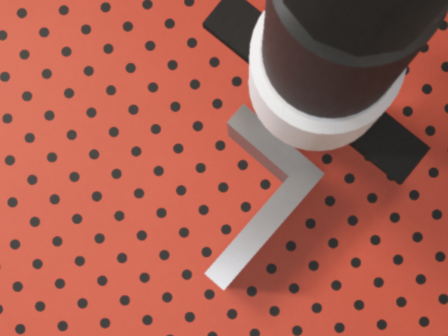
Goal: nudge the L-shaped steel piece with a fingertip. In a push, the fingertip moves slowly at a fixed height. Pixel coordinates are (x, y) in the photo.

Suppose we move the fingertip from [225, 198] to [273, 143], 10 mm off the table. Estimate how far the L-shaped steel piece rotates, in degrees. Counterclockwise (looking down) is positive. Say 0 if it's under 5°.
-12
